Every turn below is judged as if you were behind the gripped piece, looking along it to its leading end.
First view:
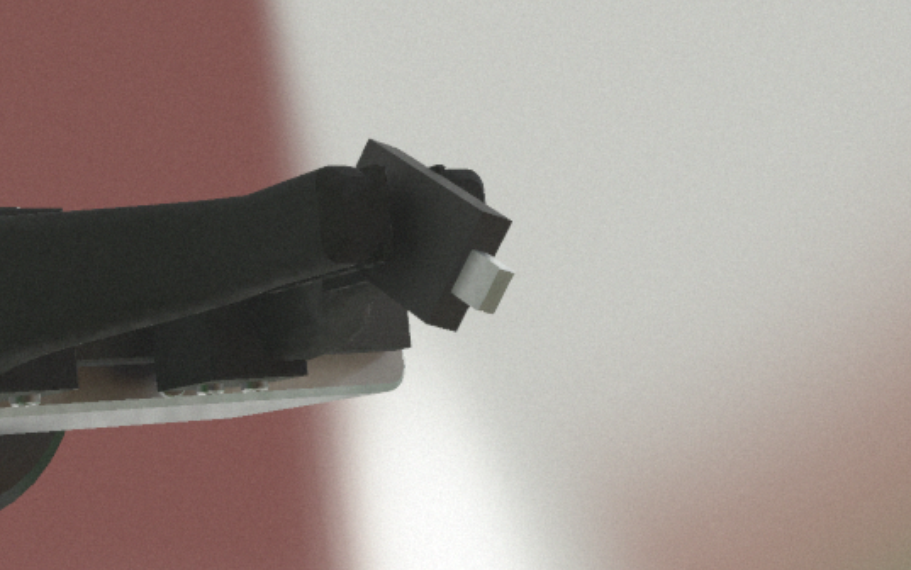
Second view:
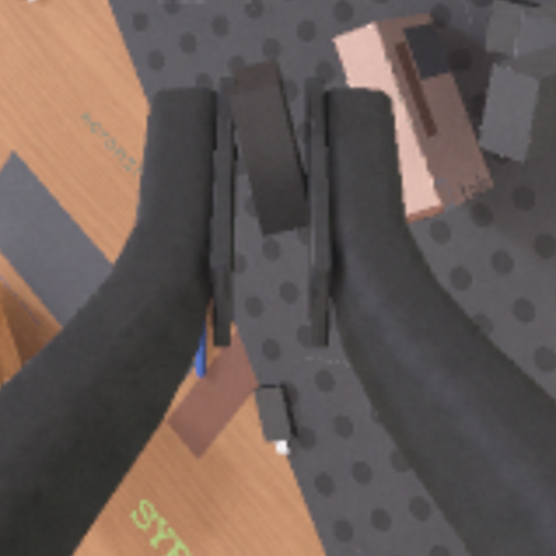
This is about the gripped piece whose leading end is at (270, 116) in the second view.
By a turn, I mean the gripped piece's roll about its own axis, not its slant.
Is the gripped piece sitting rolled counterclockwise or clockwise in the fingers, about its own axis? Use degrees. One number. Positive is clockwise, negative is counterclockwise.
-14
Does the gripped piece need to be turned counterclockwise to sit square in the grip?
No
